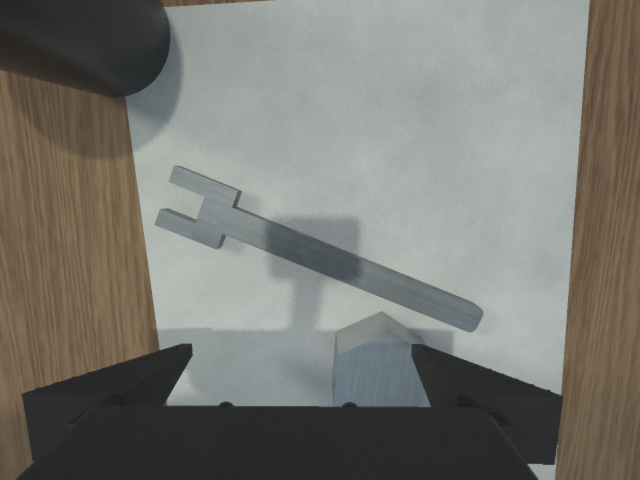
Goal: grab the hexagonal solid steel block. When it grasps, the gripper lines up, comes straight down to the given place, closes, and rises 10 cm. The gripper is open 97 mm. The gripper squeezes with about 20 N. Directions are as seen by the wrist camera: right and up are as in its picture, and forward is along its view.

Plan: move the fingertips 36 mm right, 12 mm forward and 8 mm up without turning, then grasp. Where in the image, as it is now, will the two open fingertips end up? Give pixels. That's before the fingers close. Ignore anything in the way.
[277, 323] and [479, 323]

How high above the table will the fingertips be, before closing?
17 mm

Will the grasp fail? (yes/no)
yes

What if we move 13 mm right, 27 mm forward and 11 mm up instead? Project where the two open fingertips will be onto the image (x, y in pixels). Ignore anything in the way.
[236, 311] and [421, 312]

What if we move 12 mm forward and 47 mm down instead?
[202, 439] and [404, 440]
